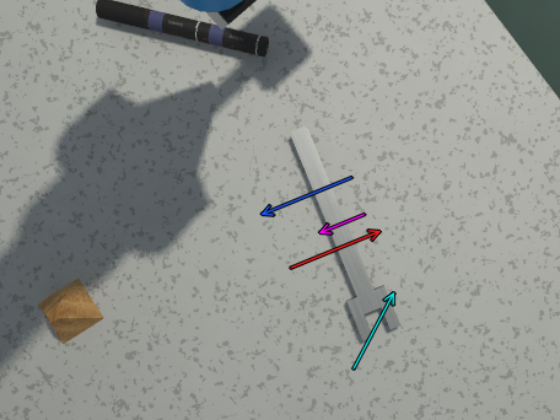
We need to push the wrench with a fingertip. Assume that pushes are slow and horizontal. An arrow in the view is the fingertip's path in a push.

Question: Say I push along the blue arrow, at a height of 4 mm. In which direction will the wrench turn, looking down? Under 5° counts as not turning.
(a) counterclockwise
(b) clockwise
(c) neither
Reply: a
